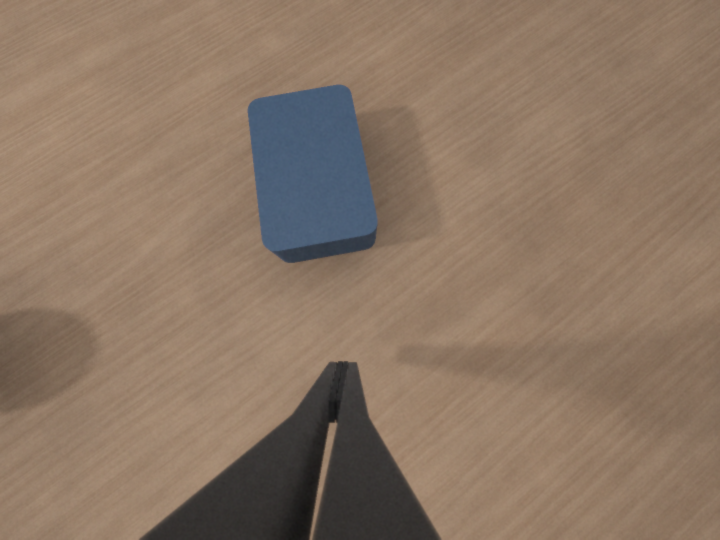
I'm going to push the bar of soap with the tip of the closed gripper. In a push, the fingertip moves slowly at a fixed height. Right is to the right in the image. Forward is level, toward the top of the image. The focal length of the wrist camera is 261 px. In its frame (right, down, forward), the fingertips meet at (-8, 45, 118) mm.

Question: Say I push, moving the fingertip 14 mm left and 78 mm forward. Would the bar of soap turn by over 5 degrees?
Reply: No.
